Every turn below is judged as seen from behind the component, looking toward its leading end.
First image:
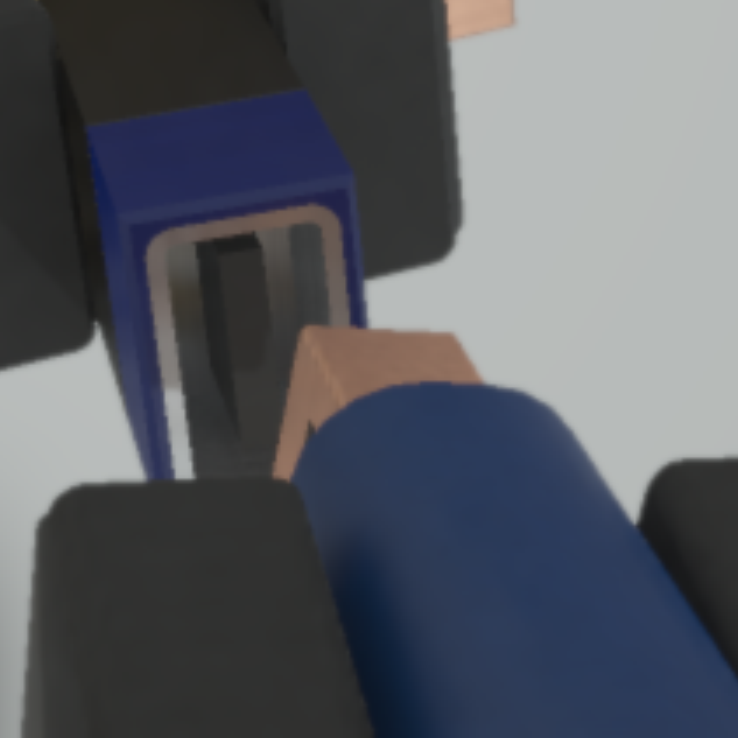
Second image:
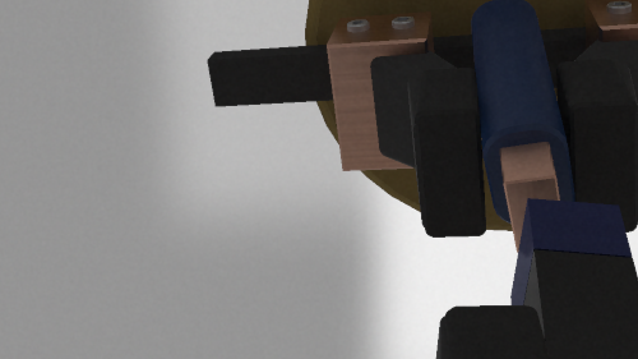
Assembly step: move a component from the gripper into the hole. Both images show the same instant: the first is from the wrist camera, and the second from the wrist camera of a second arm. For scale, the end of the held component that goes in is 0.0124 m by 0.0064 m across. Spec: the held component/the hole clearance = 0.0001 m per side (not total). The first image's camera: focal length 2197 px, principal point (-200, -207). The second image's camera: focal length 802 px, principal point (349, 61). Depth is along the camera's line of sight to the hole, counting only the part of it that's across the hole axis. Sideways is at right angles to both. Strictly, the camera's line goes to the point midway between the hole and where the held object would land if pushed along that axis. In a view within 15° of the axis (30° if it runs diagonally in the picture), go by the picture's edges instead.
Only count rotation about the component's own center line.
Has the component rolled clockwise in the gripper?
Yes
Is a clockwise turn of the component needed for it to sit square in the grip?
No
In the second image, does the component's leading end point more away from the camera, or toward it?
Toward
